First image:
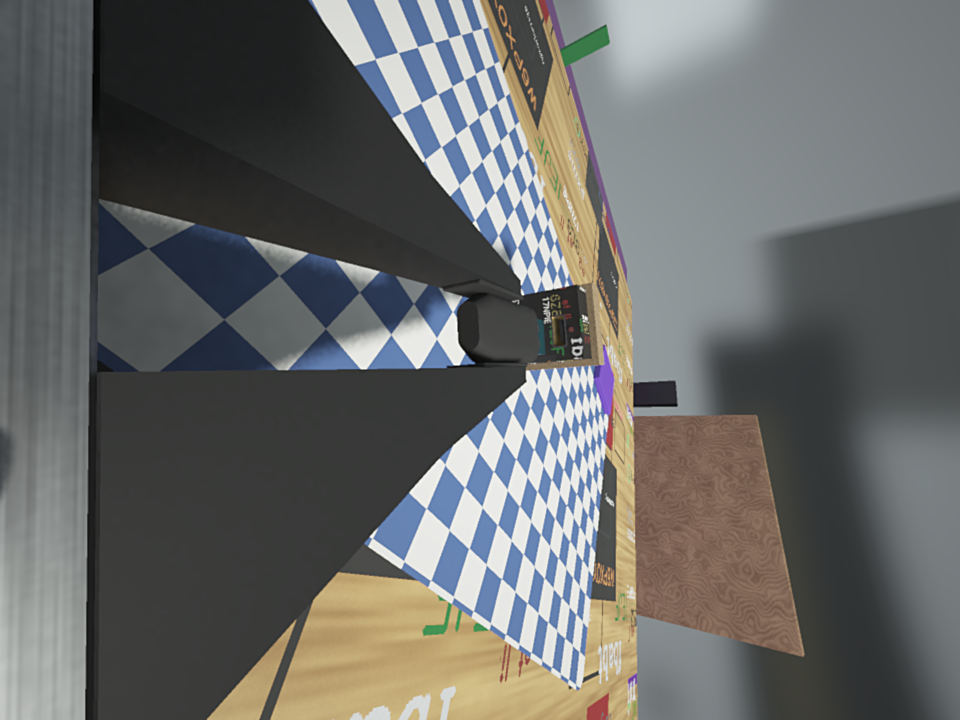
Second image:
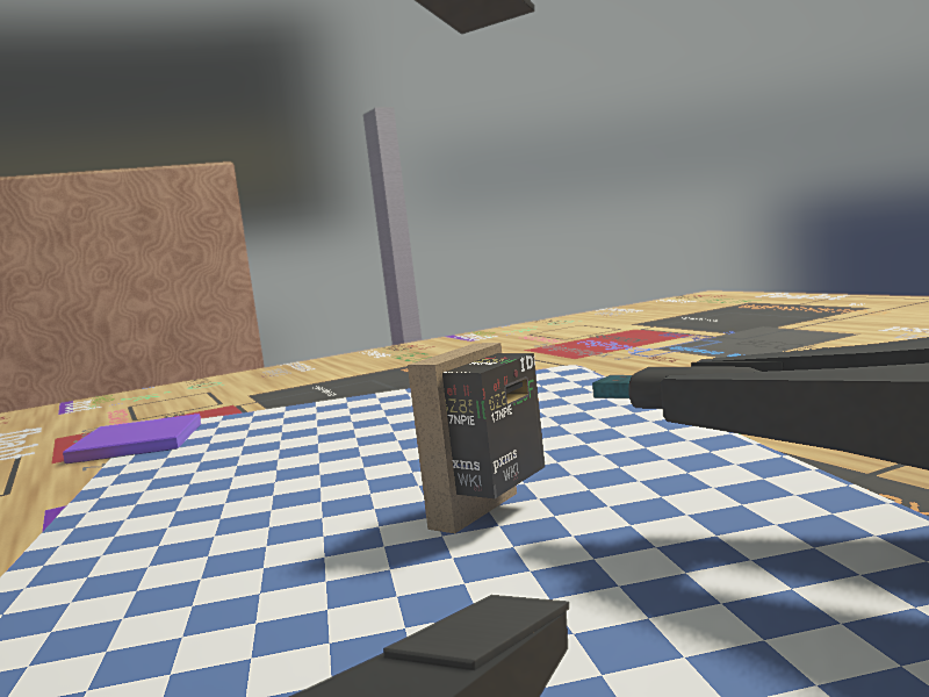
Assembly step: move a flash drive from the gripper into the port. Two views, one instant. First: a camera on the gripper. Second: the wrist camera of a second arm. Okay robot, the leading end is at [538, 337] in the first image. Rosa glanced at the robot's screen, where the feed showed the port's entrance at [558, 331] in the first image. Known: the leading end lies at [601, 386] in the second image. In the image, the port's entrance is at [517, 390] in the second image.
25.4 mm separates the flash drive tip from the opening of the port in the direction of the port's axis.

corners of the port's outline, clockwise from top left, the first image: [551, 317], [563, 315], [566, 345], [554, 346]
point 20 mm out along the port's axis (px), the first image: [541, 326]
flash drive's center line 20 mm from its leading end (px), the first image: [513, 333]
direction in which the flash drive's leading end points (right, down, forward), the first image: [0.51, 0.02, 0.86]
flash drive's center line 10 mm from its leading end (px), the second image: [634, 386]
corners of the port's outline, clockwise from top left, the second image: [505, 387], [526, 378], [528, 394], [507, 403]
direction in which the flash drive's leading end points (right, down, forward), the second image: [-0.82, 0.01, 0.57]
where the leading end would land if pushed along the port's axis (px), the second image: [524, 384]
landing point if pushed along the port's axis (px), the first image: [561, 341]
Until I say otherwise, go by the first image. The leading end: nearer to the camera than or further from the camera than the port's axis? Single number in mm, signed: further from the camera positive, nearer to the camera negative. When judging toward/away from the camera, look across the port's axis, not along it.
-2
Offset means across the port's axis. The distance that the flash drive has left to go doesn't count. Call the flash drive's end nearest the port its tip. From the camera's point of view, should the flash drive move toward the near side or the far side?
Toward the far side.
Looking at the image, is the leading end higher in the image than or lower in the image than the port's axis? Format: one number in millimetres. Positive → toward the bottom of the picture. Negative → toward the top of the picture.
4
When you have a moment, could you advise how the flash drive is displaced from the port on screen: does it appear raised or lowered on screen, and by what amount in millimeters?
Lowered, 4 mm
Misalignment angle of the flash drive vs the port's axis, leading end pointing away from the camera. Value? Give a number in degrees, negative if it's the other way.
0
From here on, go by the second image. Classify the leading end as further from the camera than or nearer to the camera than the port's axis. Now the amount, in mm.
4 mm further
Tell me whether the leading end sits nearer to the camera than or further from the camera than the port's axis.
further
